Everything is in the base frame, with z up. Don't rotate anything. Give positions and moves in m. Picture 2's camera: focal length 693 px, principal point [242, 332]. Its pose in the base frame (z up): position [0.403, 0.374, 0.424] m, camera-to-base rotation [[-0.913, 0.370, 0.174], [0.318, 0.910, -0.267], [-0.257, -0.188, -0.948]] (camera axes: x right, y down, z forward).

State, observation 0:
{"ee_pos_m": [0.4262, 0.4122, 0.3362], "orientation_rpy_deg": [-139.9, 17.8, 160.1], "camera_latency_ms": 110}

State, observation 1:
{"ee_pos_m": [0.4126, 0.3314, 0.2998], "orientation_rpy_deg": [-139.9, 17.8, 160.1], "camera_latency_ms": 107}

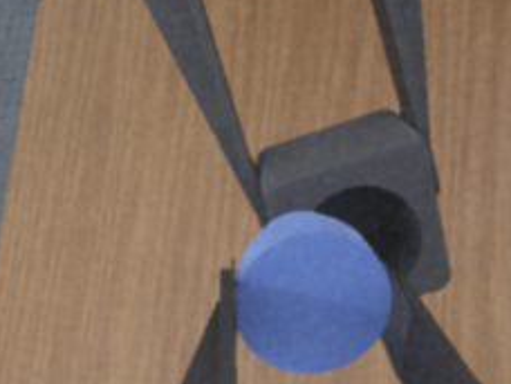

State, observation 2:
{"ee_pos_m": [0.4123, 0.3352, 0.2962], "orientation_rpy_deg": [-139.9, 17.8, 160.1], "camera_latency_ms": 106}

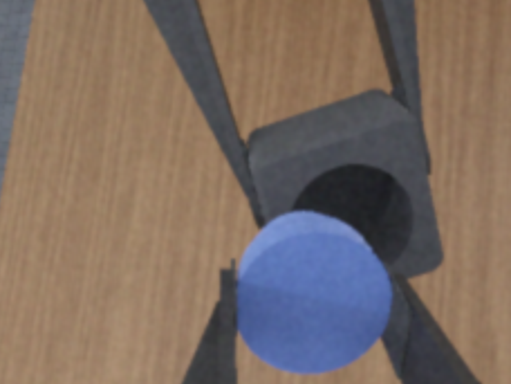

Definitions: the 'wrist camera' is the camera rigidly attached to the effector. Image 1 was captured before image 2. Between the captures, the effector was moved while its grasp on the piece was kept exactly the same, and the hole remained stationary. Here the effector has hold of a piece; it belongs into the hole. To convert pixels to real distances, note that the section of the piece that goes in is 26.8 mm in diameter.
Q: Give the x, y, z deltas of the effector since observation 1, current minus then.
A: [-0.0003, 0.0038, -0.0036]
